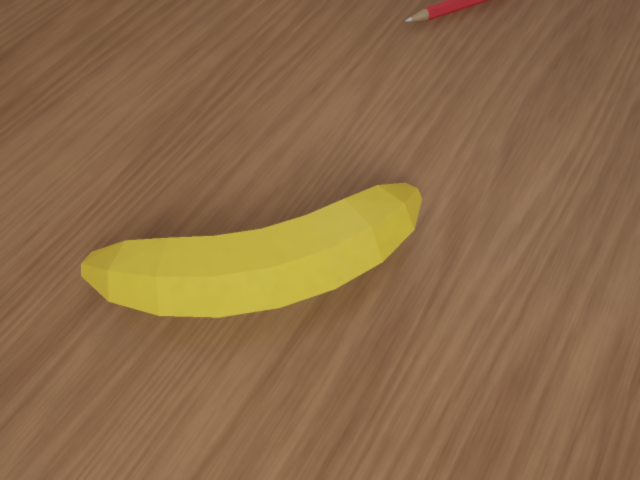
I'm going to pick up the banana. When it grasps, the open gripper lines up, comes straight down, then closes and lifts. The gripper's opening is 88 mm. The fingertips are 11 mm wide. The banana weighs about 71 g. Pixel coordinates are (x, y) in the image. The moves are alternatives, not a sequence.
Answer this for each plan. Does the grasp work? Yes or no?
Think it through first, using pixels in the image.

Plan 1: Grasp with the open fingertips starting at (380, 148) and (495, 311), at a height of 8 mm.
Way in: clear.
The fingers overlap it by 9 mm from their tips.
They meet a corner or a slope.
That's too steep for friction to hold.
Answer: No

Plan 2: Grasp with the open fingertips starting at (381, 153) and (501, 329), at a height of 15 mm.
Way in: clear.
The fingers overlap it by 5 mm from their tips.
They meet a corner or a slope.
That's too steep for friction to hold.
Answer: No
